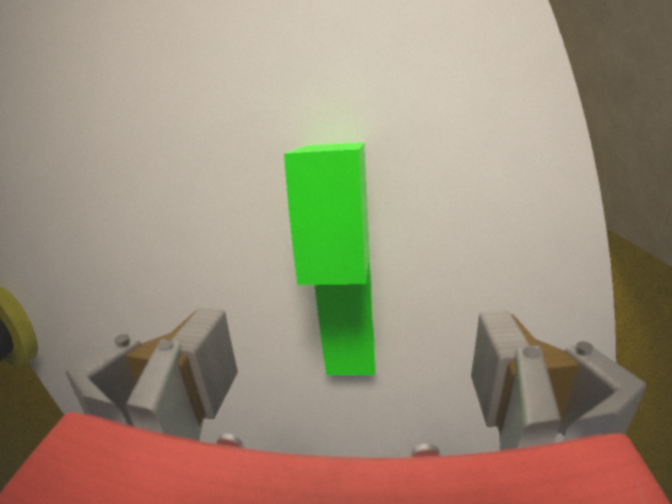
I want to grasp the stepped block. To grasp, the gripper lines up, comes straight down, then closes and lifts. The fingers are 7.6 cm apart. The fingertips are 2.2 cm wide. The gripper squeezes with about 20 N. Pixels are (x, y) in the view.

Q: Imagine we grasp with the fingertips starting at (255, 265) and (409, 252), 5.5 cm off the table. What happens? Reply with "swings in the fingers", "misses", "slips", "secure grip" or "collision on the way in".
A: misses
